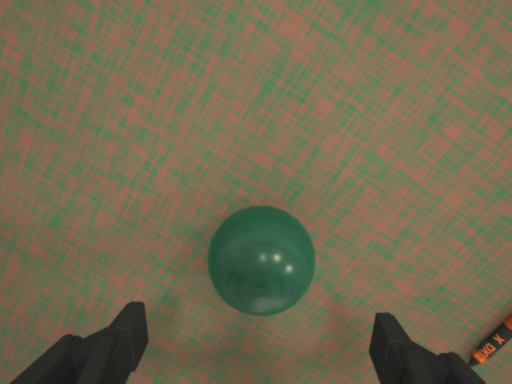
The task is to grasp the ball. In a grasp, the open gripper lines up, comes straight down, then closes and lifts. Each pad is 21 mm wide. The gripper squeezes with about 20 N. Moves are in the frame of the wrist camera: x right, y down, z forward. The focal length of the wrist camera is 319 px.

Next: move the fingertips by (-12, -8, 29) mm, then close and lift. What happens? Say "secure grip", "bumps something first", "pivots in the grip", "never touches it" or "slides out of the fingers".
slides out of the fingers

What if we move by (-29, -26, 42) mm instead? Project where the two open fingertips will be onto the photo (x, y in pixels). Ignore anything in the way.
(122, 251) and (298, 258)

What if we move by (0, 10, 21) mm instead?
(159, 325) and (357, 334)
